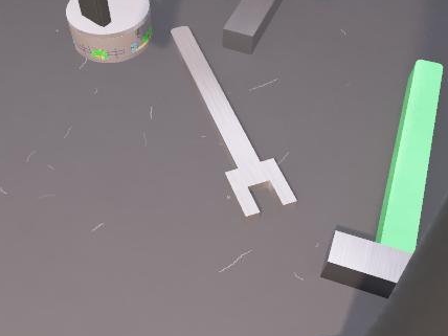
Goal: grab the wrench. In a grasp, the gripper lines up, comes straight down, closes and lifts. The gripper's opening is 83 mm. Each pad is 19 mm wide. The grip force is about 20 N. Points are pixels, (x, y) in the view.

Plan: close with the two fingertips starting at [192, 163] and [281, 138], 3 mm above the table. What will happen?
It's held firmly, and lifts cleanly.
